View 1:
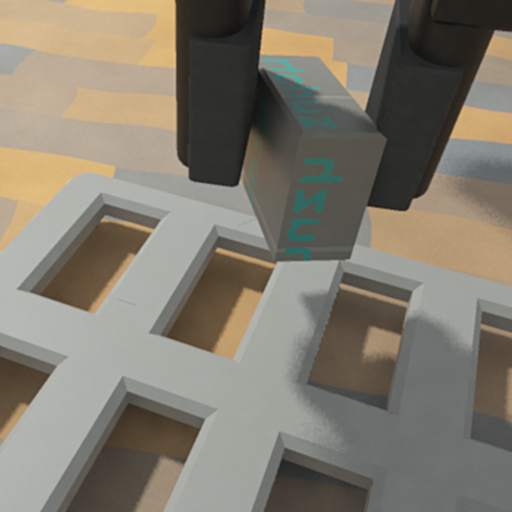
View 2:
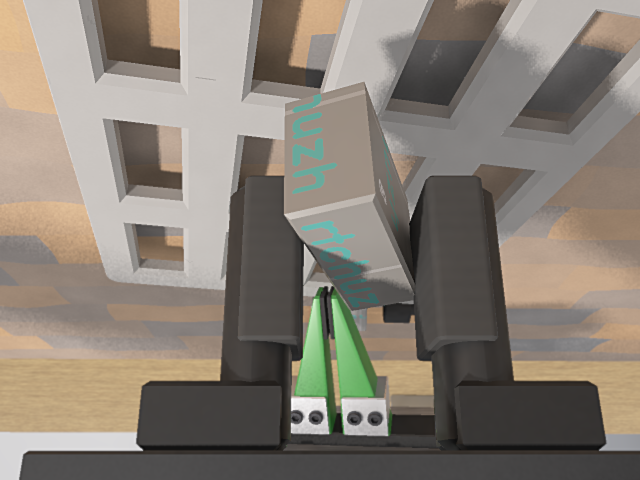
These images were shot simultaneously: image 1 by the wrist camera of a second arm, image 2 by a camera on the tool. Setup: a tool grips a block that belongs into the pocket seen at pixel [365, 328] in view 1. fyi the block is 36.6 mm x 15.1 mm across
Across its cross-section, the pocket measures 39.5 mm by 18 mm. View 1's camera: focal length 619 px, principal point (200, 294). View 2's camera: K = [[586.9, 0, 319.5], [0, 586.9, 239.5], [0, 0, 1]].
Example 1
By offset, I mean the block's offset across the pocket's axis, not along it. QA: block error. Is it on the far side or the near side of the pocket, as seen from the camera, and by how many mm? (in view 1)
Far side, 0.8 mm
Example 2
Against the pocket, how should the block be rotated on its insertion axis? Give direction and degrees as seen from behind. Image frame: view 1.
Clockwise 30.1°
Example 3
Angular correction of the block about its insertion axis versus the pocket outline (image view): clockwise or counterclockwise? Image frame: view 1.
clockwise
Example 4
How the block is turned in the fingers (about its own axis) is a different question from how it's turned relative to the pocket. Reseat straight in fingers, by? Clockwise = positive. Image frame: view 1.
+19.0°
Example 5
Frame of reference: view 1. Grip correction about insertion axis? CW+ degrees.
+19.0°
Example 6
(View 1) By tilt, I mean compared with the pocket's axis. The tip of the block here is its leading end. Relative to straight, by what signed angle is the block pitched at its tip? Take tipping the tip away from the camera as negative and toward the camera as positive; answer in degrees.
+5.8°
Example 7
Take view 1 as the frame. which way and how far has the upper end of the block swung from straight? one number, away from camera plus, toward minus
+5.8°
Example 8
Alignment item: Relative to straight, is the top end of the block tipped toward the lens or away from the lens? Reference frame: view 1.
The top end is tipped 5.8° away from the lens.
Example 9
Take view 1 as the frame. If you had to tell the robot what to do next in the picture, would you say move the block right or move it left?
I'd say move it right.
